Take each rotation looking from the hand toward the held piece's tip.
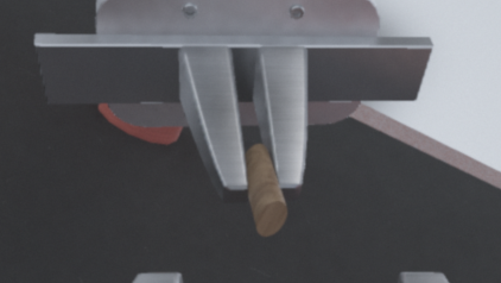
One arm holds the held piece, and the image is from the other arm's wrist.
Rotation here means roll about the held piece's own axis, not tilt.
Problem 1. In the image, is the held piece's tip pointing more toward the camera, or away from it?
toward
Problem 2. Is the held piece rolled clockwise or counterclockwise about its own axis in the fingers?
counterclockwise
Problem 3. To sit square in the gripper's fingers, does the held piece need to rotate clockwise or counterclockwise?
clockwise
